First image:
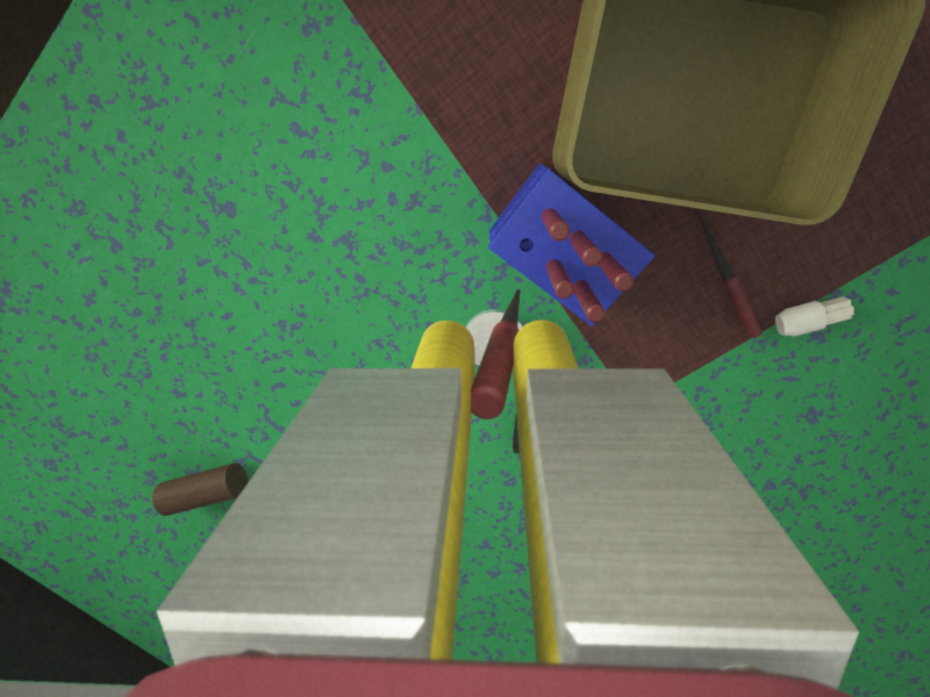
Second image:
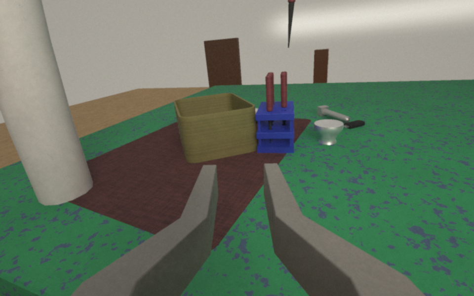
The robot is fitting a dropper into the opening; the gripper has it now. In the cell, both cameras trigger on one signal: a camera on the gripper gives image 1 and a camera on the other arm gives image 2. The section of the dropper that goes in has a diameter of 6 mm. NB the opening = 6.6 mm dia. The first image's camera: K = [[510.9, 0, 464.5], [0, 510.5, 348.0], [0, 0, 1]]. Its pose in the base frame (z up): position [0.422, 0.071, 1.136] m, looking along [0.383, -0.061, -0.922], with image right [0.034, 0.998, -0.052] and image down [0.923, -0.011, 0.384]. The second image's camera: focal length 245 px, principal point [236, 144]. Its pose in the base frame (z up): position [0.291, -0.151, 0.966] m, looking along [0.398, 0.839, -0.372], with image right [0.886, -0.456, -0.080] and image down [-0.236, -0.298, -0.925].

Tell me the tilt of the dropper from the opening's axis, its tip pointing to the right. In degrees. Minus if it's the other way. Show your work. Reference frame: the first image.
Tip at [518, 290]
50 mm back along its center line: [503, 342]
If it were straight, that would be at [527, 343]
The difference has a component of 23.3 px to the left
At about 3.78 px/mm, that's 23.3 / 3.78 = 6.2 mm
Its rear end leans asin(6.2 / 50) = 7° that way, so its tip points to the right
So: 7
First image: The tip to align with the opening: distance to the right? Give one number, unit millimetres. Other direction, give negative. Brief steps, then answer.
Tip at [518, 290], opening at [526, 245]
Gap along the axis ≈ 71.5 mm
Pushed straight in, it lands at [512, 249]
Its miss has a component of 14.2 px to the left
Scale that way ≈ 2.08 px/mm
Offset = 14.2 / 2.08 = 6.8 mm
So: 6.8
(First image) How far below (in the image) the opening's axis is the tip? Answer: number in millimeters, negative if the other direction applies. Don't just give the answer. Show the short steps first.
Tip at [518, 290], opening at [526, 245]
Gap along the axis ≈ 71.5 mm
Pushed straight in, it lands at [512, 249]
Its miss has a component of 4.4 px toward the bottom of the picture
Scale that way ≈ 2.07 px/mm
Offset = 4.4 / 2.07 = 2.1 mm
So: 2.1
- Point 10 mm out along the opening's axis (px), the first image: [527, 249]
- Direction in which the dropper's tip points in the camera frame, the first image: [0.18, -0.38, 0.91]
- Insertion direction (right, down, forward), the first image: [0.05, -0.38, 0.92]
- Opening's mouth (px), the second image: [283, 110]
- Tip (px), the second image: [288, 47]
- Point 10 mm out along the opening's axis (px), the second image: [283, 102]
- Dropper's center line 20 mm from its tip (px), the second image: [289, 27]
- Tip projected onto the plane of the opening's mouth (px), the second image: [288, 111]
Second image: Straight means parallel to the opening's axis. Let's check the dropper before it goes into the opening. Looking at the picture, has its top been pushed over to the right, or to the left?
Right
